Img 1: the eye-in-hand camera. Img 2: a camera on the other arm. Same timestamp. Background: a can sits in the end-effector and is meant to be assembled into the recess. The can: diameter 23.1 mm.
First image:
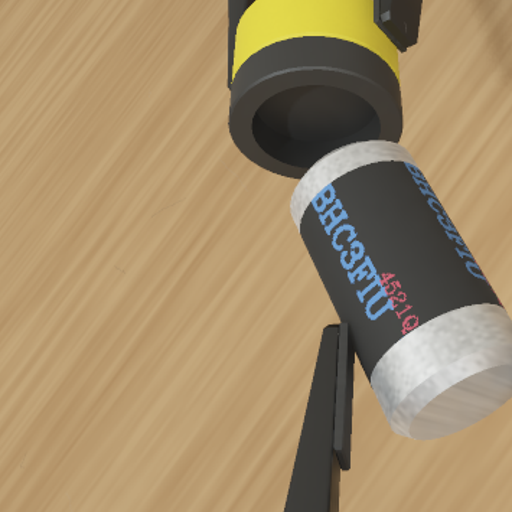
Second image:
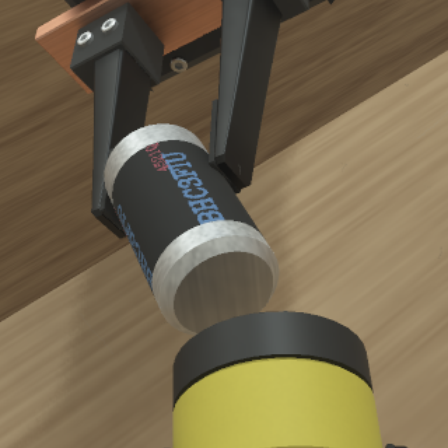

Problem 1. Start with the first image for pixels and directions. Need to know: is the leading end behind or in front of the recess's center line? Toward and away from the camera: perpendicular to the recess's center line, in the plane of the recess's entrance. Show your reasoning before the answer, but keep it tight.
The first image: leading end at (349, 180), recess at (316, 129)
The second image: leading end at (224, 294), recess at (270, 365)
Let g be the gap along the axis, d the offset away from the first image's camera, and s the offset to the right in the first image
s ≈ 5.7 mm
In the first image it looks 8.9 mm out along the axis: 0.76 g + 0.65 d - 0.02 s = 8.9
In the second image it looks 13.5 mm out along the axis: 0.85 g - 0.43 d - 0.29 s = 13.5
Solving: g = 15.6 mm, d = -4.4 mm
Answer: In front

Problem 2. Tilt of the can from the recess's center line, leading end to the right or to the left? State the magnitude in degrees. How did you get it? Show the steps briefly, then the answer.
Leading end at (349, 180)
30 mm back along its center line: (423, 319)
If it were straight, that would be at (353, 336)
The difference has a component of 70.5 px to the right
At about 6.5 px/mm, that's 70.5 / 6.5 = 10.8 mm
Its back end leans asin(10.8 / 30) = 21° that way, so its leading end points to the left
Answer: 21° left

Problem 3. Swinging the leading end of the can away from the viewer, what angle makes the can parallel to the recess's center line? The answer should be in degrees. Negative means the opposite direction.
-2
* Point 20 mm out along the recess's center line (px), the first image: (316, 216)
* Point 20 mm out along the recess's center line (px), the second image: (262, 273)
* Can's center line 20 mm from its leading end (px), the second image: (190, 232)
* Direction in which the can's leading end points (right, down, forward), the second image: [0.39, 0.62, -0.69]
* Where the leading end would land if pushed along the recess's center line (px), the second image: (228, 368)
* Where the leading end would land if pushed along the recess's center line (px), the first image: (347, 114)
